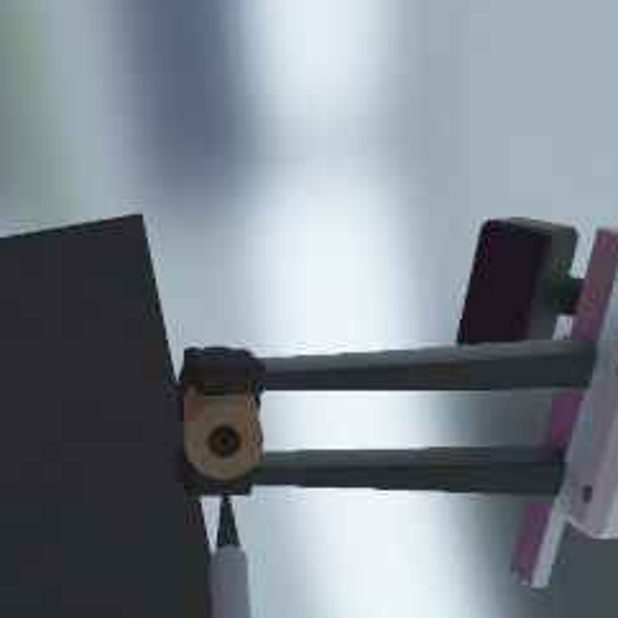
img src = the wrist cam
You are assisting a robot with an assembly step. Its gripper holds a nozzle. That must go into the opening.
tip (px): [225, 484]
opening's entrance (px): [224, 441]
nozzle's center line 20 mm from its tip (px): [227, 536]
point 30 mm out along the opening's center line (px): [231, 489]
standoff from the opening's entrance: 24 mm
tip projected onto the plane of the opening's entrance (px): [220, 447]

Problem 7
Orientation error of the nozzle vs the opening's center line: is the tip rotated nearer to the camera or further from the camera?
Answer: nearer

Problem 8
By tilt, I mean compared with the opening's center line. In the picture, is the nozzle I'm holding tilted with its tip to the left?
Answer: No

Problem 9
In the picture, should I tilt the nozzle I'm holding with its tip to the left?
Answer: Yes

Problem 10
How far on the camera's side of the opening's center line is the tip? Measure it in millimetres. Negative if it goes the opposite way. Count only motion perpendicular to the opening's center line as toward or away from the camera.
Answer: -1

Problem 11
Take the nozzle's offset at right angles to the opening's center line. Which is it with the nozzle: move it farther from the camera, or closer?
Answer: Move it closer to the camera, 1 mm.
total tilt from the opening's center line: 9°
